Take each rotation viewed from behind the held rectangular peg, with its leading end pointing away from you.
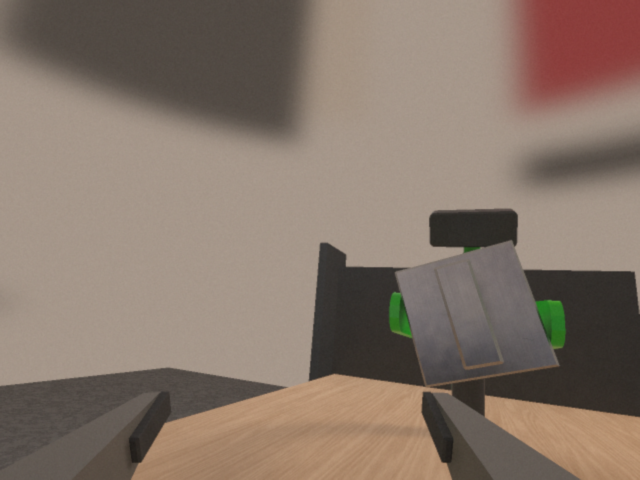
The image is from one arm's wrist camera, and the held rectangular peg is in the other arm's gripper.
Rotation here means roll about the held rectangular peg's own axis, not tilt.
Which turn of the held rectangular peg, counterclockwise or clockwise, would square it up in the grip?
counterclockwise
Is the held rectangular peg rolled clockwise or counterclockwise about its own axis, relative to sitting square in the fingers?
clockwise
